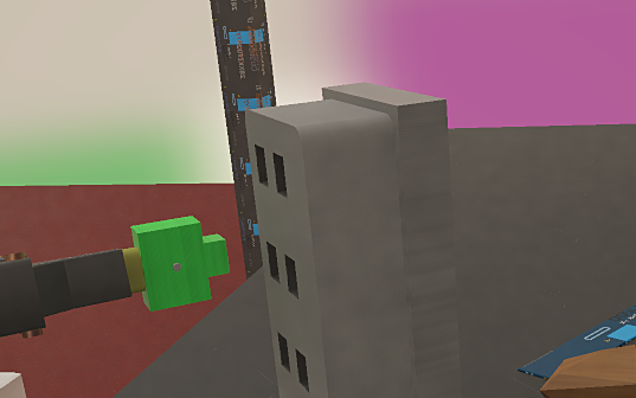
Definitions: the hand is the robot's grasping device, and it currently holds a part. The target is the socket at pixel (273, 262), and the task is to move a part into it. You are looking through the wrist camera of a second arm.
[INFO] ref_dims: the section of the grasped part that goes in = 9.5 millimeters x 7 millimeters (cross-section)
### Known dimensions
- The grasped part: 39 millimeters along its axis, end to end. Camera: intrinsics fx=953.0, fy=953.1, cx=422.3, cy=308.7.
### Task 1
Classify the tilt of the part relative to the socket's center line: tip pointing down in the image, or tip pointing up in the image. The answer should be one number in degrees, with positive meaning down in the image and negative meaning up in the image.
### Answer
0

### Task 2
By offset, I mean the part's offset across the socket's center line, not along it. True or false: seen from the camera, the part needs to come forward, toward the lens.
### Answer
True

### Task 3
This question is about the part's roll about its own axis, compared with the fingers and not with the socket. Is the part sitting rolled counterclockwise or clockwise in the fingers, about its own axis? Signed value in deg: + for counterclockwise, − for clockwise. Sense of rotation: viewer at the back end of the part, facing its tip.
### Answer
-14

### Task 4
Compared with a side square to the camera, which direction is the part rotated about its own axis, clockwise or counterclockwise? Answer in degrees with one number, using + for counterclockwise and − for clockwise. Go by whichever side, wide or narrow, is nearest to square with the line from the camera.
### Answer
-16

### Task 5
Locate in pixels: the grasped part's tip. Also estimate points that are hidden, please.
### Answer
(224, 253)

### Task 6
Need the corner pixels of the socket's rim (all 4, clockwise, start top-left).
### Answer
(266, 241), (275, 248), (279, 283), (270, 276)

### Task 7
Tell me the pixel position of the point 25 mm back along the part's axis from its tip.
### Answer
(132, 270)

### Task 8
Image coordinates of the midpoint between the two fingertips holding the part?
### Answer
(121, 272)

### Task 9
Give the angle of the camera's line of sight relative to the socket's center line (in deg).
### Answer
74°

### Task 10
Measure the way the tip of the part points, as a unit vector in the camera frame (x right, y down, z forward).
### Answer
[0.89, -0.21, 0.41]

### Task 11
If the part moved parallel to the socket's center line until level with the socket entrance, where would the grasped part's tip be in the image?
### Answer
(266, 245)
